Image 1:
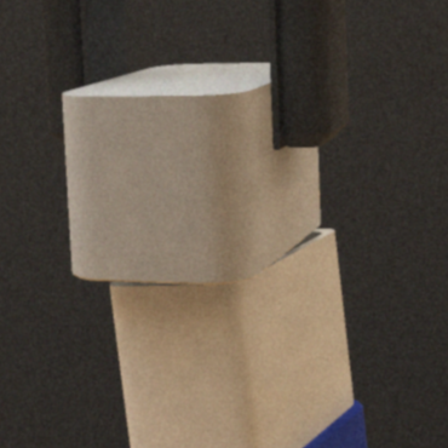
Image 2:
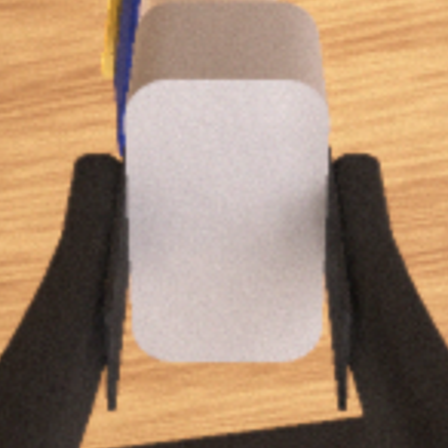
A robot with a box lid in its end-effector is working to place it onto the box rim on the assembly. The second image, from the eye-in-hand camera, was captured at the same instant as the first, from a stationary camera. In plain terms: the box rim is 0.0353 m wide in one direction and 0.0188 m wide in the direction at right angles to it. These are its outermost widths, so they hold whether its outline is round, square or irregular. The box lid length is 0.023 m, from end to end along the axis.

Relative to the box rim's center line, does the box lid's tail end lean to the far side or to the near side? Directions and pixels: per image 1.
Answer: Near side
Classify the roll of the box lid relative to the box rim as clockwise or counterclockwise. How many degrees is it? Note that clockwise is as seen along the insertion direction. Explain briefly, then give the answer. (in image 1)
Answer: Across its leading end, its midline runs from [119, 245] to [291, 250]
Matched to the box rim, that would run from [123, 243] to [287, 253]
So it's rolled about 7° counterclockwise
Final answer: Counterclockwise, 7°
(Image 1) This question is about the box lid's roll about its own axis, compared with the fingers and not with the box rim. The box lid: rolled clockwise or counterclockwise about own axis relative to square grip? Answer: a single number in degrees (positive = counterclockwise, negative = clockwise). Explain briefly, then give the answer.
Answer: Across its leading end, its midline runs from [119, 245] to [291, 250]
Square in the fingers, that would run from [119, 245] to [291, 250]
So it's rolled about 0°
Final answer: 0
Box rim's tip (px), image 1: [227, 255]
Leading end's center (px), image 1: [203, 248]
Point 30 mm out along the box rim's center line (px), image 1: [200, 31]
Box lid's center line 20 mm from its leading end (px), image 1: [196, 98]
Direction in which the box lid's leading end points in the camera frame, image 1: [0.05, 0.99, 0.14]
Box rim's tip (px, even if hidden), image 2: [208, 147]
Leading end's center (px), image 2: [227, 137]
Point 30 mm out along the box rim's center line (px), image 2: [226, 273]
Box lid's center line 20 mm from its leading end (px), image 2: [227, 216]
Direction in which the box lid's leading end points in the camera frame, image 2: [0.00, -0.47, 0.89]
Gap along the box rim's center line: 1.7 mm
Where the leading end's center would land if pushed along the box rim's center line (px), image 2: [226, 131]
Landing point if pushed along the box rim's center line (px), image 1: [204, 260]
